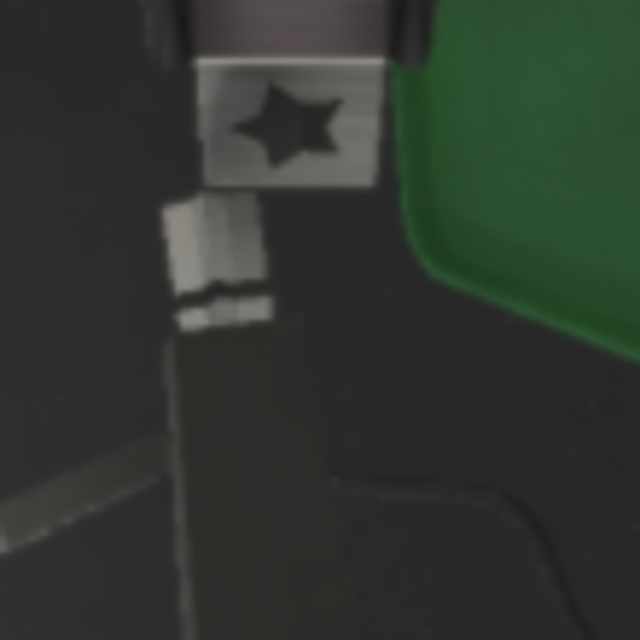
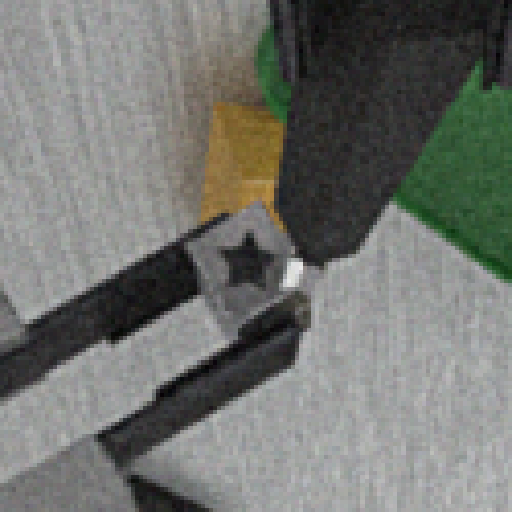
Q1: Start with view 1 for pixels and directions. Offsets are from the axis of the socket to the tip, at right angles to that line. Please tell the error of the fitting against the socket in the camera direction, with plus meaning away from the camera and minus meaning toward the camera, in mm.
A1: +7.4 mm

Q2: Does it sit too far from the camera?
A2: Yes.

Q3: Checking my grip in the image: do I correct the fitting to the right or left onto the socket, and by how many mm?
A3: Right, 8.9 mm

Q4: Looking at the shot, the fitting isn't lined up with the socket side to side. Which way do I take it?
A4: Right

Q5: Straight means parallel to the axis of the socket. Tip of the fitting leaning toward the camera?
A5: Yes

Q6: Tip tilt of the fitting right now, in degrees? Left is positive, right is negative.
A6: +8°
